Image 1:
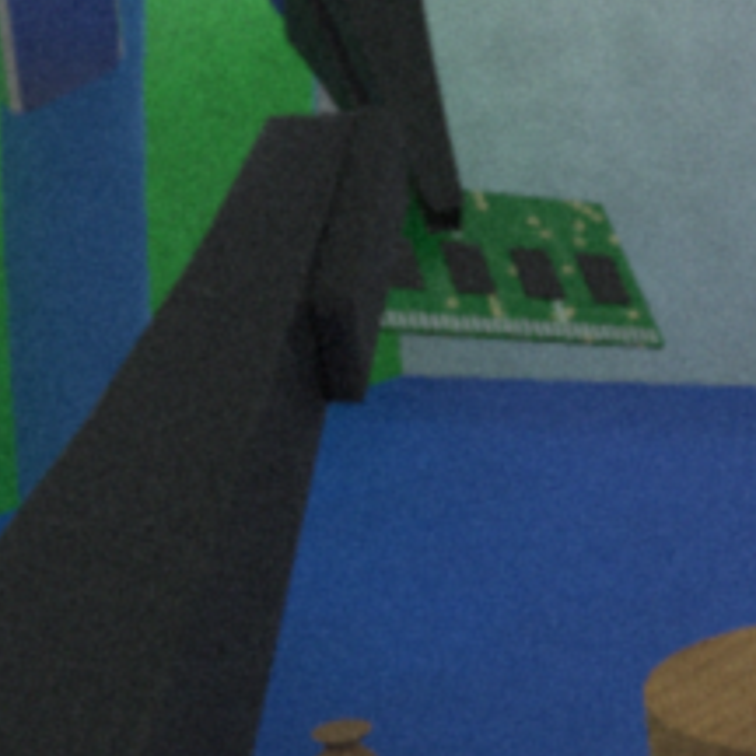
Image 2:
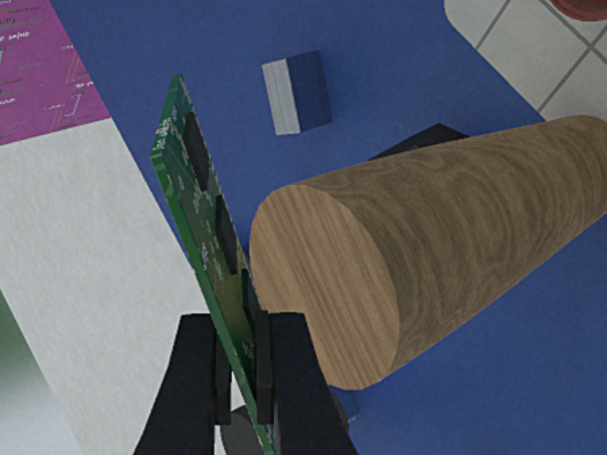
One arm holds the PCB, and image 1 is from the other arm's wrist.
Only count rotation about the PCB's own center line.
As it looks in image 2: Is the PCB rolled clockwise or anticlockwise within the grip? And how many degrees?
16.4 deg anticlockwise

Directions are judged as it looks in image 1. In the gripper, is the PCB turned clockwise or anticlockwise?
Clockwise
